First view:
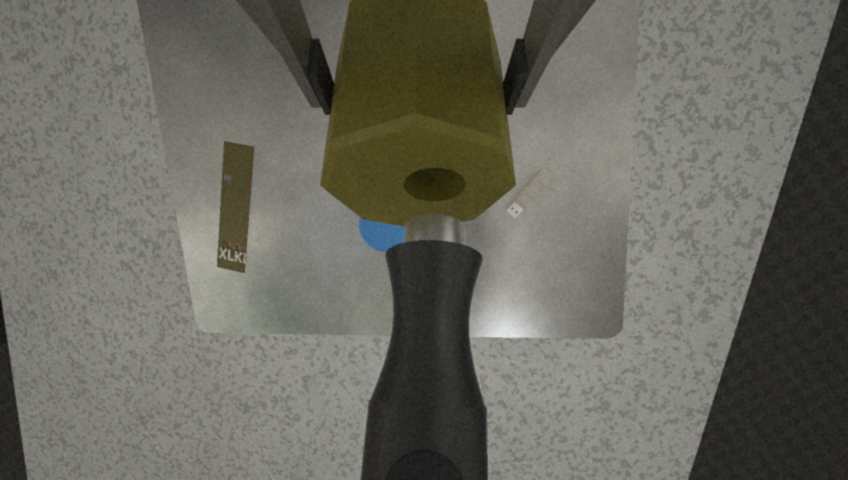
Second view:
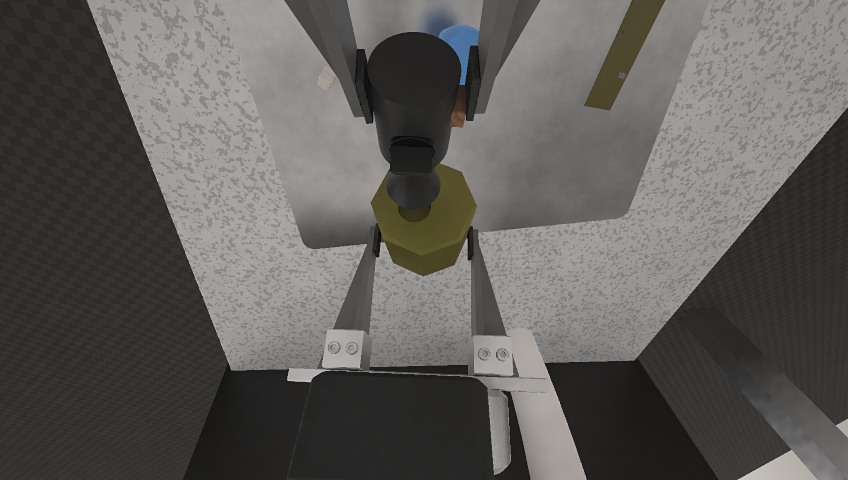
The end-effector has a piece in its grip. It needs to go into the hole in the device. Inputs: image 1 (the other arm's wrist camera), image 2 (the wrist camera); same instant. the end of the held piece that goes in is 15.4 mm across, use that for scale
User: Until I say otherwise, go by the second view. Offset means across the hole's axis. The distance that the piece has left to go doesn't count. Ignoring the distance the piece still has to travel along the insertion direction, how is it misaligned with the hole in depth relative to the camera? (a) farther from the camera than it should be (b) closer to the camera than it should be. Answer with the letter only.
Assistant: a
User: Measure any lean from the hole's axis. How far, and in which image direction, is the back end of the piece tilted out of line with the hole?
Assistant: 3.0° to the right
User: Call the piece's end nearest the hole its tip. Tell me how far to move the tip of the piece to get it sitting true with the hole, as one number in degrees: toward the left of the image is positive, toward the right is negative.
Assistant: -3.0°
